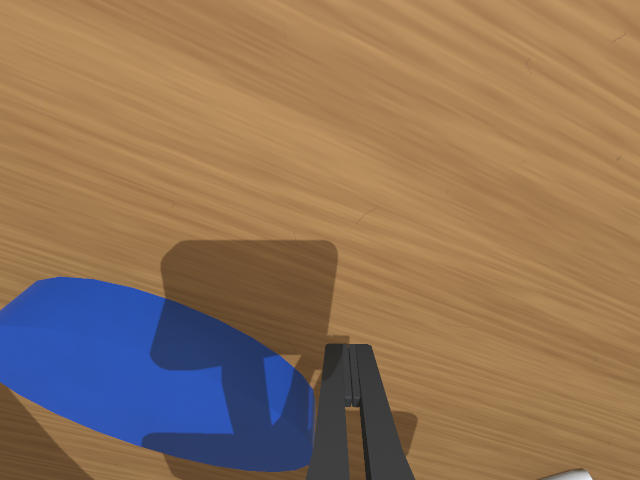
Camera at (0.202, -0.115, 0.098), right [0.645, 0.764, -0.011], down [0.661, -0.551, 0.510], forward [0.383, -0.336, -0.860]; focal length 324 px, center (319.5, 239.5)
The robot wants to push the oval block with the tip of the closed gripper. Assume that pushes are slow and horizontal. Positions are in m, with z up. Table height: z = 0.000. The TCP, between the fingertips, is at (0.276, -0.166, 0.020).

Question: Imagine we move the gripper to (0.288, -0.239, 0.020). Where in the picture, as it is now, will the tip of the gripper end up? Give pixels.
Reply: (231, 435)

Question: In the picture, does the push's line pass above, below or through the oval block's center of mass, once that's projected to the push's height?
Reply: Below it

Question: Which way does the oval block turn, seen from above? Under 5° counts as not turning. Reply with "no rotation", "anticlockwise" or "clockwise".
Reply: clockwise

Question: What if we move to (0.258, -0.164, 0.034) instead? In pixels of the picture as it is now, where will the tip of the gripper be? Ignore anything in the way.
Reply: (319, 351)

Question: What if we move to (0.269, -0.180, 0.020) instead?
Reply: (304, 355)
